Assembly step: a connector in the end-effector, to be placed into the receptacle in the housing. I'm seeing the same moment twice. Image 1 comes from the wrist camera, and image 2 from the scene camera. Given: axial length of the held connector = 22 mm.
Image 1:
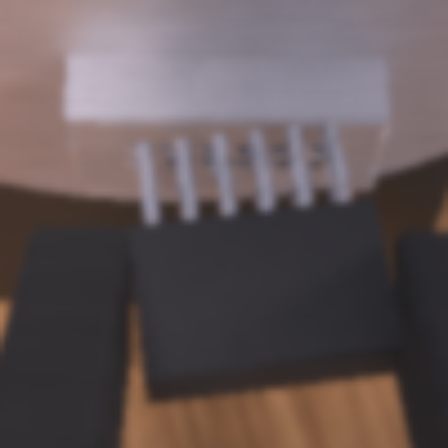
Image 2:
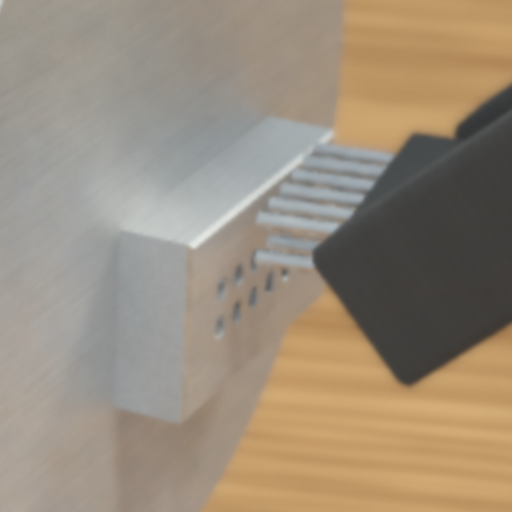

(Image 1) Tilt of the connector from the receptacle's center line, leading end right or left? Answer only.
Left
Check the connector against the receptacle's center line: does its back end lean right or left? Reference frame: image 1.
Right
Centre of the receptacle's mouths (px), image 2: [263, 271]
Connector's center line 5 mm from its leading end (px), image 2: [341, 210]
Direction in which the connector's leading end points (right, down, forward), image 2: [-0.96, -0.13, 0.26]
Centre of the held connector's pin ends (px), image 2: [286, 201]
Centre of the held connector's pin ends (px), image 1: [237, 143]
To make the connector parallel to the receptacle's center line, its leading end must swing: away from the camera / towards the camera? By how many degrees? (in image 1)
0 deg
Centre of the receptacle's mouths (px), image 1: [225, 157]
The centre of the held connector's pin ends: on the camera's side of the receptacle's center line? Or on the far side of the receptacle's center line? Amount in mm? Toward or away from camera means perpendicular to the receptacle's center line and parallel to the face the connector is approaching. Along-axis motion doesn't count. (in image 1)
6.7 mm to the camera's side
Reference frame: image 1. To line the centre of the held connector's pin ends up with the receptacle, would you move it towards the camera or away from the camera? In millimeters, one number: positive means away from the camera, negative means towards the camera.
6.7
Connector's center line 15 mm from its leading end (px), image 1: [261, 299]
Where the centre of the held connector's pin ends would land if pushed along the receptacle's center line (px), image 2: [271, 198]
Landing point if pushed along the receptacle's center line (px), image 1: [237, 129]
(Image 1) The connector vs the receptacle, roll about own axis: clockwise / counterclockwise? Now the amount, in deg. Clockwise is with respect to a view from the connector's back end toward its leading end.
0 deg
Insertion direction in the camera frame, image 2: [-0.91, -0.18, 0.37]
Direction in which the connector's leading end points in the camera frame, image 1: [-0.11, -0.82, 0.56]
